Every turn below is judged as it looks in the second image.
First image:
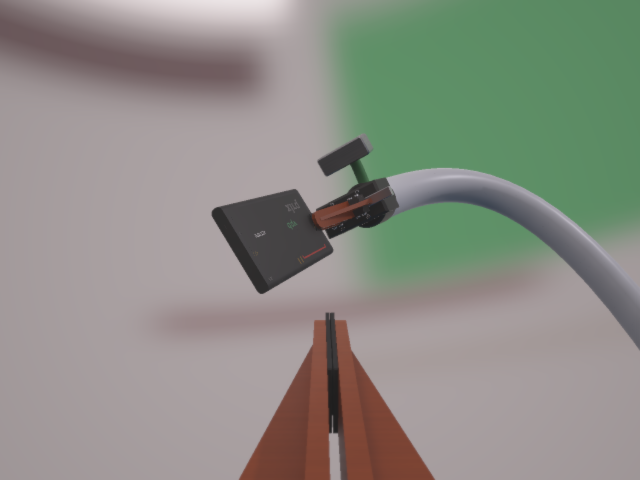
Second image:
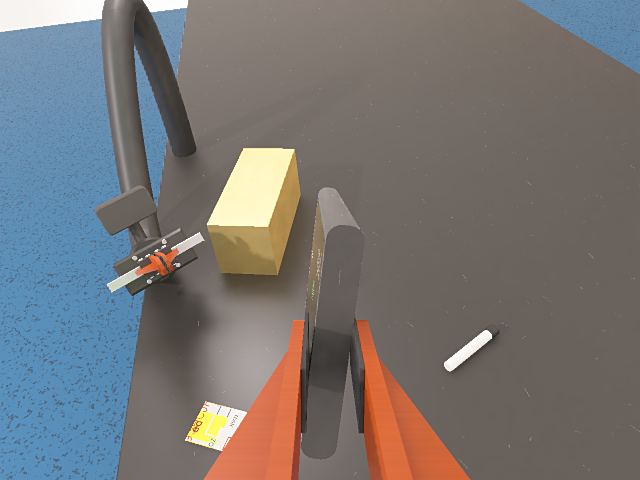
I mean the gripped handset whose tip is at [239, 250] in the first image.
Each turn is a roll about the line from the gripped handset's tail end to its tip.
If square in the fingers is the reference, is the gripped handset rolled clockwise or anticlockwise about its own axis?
clockwise
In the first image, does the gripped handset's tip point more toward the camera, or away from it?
toward
